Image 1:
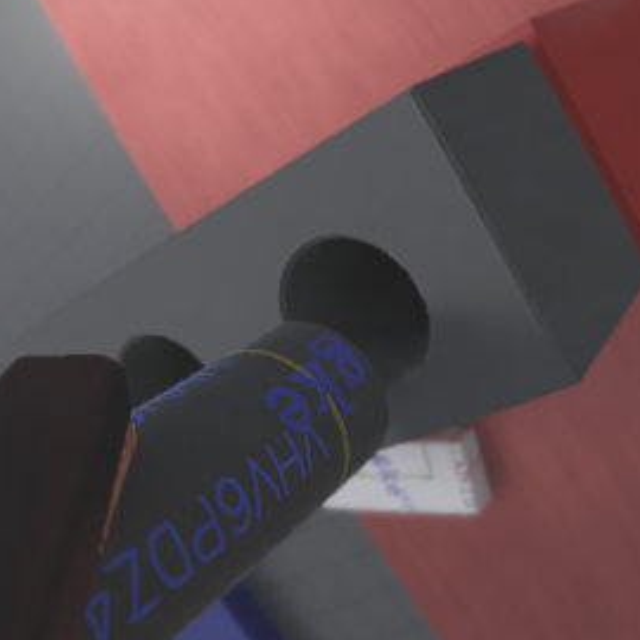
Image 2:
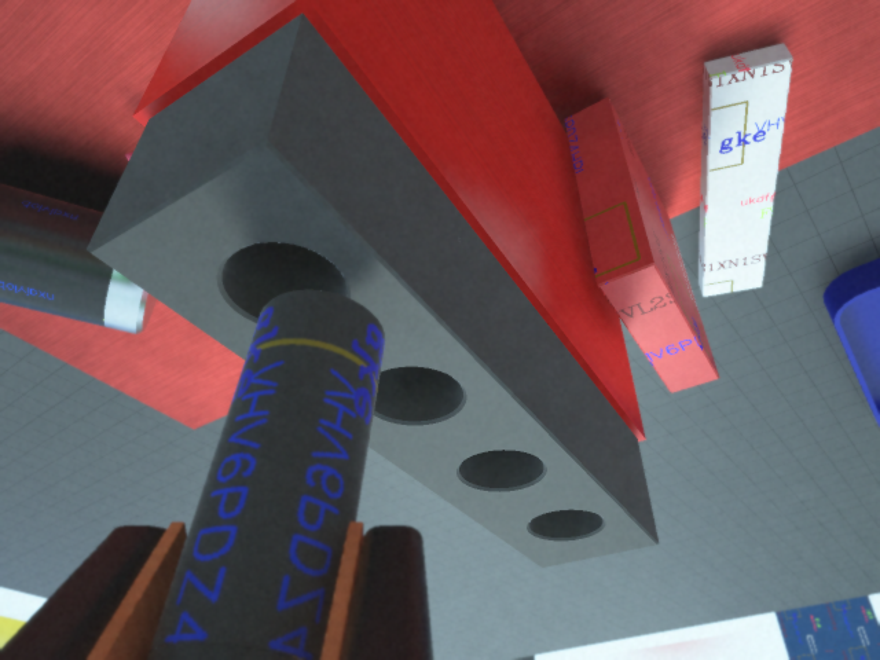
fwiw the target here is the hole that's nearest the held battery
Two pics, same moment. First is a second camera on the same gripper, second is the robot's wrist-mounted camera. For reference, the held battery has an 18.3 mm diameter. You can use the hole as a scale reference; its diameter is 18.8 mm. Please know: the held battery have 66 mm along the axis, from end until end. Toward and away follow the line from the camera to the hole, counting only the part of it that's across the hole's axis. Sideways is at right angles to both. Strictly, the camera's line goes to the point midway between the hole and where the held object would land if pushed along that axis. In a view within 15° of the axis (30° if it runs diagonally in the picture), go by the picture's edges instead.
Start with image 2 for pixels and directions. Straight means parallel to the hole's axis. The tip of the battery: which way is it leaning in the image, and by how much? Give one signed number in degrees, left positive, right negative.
-4.1°

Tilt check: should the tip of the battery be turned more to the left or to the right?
left

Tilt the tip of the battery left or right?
Left

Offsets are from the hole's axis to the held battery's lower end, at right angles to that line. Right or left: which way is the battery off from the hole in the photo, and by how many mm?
Right, 6.6 mm
